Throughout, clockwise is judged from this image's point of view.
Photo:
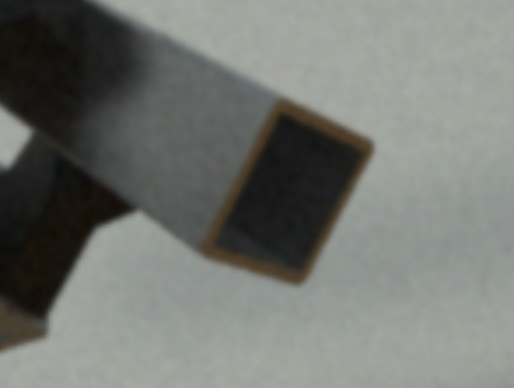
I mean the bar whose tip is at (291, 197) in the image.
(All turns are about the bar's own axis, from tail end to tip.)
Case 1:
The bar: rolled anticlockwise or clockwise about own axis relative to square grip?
anticlockwise
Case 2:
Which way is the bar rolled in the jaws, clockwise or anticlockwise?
anticlockwise
